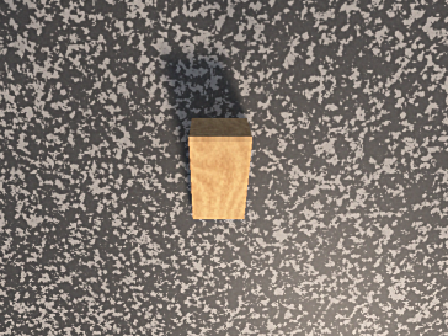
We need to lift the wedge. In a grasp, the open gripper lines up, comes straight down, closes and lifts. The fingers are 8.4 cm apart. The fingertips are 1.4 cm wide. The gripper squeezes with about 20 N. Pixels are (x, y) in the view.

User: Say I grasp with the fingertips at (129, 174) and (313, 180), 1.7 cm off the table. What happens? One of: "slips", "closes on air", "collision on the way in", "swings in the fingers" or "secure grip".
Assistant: secure grip
